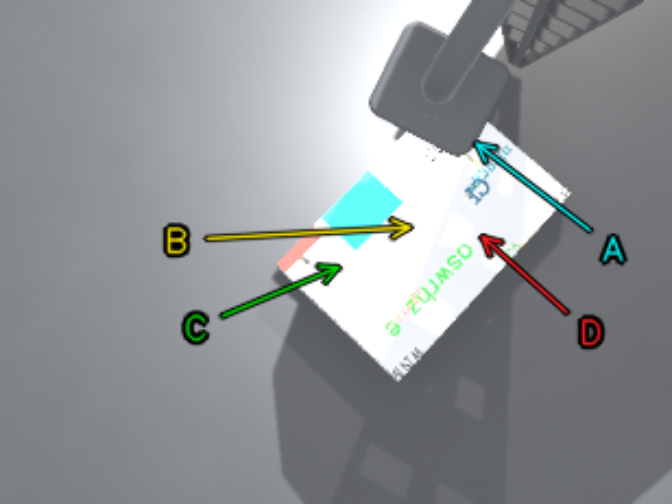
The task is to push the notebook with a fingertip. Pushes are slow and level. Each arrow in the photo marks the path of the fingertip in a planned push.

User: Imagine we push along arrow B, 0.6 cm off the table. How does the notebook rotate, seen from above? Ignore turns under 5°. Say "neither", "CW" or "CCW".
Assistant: CCW
